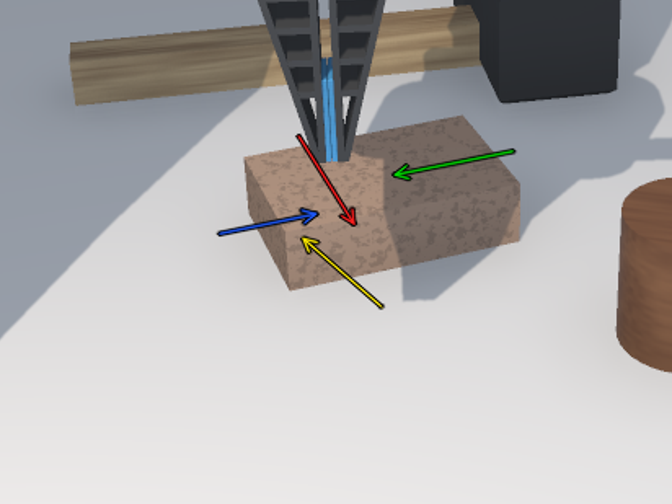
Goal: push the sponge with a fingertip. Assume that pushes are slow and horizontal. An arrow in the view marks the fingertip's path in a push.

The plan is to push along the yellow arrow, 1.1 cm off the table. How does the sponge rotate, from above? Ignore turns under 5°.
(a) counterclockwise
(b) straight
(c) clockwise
c
